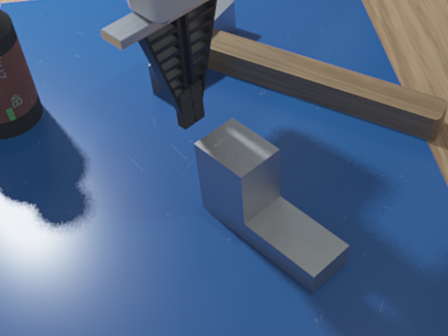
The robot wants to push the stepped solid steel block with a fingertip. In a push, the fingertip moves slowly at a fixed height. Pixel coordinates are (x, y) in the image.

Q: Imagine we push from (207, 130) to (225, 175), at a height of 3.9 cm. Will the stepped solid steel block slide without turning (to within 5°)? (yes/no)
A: no
